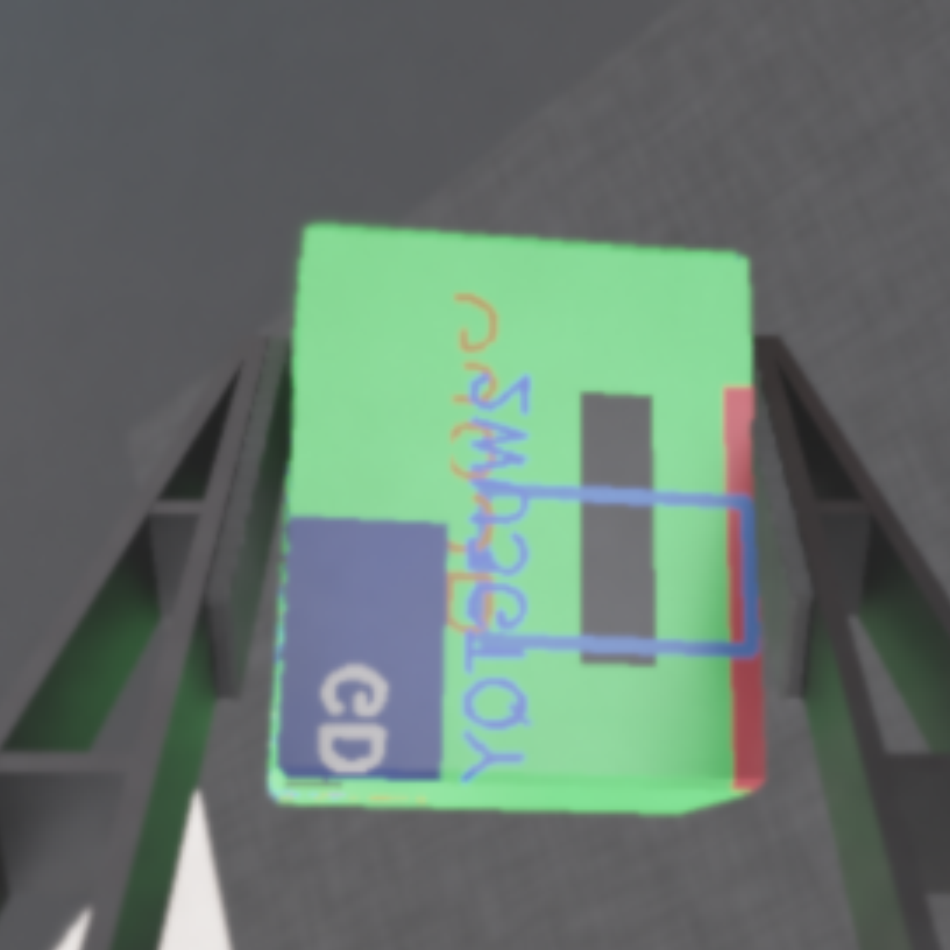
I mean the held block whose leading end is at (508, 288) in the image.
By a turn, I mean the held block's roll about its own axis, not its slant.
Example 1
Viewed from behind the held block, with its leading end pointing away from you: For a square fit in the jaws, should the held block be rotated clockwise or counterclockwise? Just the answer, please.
counterclockwise
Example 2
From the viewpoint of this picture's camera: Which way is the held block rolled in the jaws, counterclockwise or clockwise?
clockwise
